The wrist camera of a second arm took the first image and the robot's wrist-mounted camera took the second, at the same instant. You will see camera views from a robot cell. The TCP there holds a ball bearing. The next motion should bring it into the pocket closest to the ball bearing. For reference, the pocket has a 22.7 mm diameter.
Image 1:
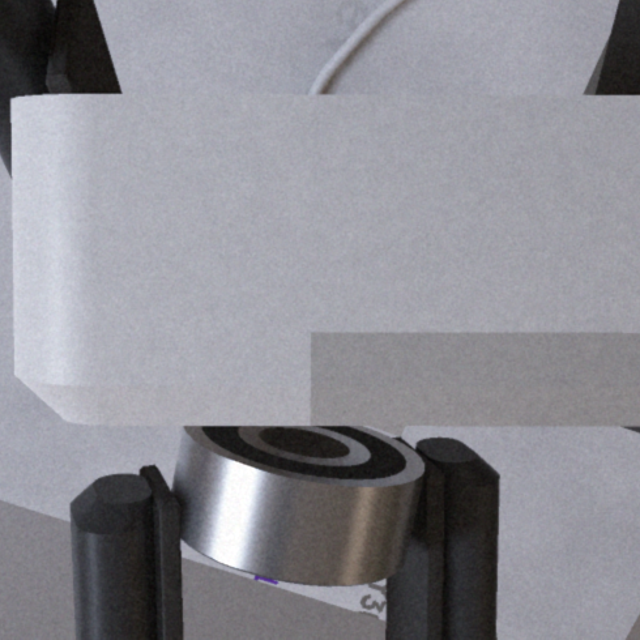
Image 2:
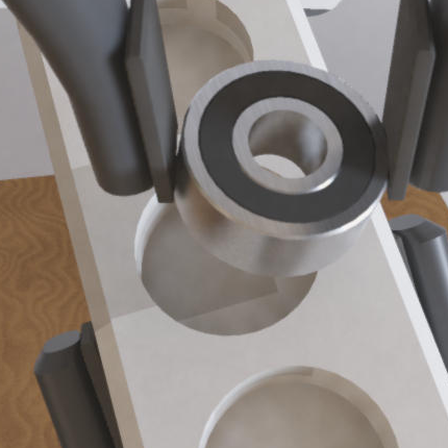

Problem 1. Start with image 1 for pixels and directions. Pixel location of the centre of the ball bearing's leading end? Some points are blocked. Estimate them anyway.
(304, 442)
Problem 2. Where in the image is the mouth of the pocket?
(366, 317)
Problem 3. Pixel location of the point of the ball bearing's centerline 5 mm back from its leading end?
(294, 494)
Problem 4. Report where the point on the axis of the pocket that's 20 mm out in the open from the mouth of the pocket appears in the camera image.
(365, 538)
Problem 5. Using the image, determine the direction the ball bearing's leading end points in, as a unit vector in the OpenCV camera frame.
[0.18, -0.97, -0.13]
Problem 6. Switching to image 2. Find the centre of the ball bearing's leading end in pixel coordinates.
(272, 186)
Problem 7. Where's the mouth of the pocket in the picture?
(228, 244)
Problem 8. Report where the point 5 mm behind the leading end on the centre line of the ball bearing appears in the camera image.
(280, 163)
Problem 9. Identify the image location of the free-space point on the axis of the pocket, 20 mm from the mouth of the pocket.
(226, 177)
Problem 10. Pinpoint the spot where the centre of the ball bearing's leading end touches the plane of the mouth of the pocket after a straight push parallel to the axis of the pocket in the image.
(268, 224)
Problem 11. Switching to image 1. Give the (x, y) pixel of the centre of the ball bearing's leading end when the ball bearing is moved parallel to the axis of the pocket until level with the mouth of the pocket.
(304, 316)
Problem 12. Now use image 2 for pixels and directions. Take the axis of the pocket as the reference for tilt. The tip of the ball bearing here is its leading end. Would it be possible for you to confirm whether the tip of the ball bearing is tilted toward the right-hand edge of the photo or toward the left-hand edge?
It is tilted toward the left-hand edge.
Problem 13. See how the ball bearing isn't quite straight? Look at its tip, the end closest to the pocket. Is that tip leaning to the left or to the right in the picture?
Left
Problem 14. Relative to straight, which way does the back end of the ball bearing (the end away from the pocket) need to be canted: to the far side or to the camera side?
Camera side
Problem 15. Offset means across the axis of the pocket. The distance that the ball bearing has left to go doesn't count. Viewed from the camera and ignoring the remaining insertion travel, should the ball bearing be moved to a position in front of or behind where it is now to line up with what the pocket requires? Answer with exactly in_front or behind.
in_front
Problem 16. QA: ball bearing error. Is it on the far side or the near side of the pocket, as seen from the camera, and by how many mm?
Far side, 2.9 mm
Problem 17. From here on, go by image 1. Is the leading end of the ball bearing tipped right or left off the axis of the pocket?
right
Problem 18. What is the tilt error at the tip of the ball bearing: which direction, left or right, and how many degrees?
Right, 10.6°
